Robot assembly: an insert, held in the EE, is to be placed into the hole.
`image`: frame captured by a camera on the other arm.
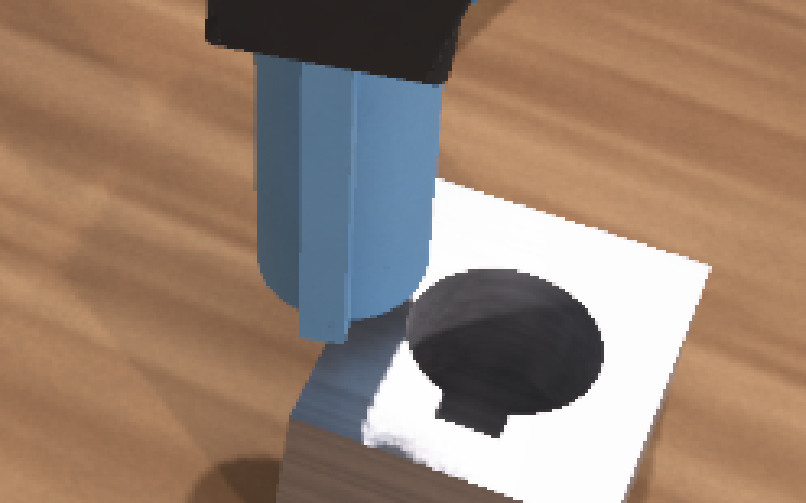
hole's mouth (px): [505, 339]
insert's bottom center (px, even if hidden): [342, 257]
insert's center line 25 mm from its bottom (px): [348, 77]
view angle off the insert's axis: 38°
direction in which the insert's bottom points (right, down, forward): [0.13, 0.61, 0.78]
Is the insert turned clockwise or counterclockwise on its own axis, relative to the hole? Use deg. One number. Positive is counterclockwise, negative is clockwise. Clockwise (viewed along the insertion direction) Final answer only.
+10
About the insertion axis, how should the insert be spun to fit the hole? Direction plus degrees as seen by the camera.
CW 10°
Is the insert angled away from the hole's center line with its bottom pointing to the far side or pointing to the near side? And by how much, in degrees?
far side, 6°
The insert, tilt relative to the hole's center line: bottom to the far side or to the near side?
far side
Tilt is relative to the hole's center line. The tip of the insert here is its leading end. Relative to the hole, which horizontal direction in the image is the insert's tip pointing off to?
Right
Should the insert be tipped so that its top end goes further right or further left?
right
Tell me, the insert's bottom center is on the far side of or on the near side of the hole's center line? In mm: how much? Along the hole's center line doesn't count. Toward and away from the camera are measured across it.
far side, 3.8 mm
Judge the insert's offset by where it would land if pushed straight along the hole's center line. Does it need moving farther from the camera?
No.
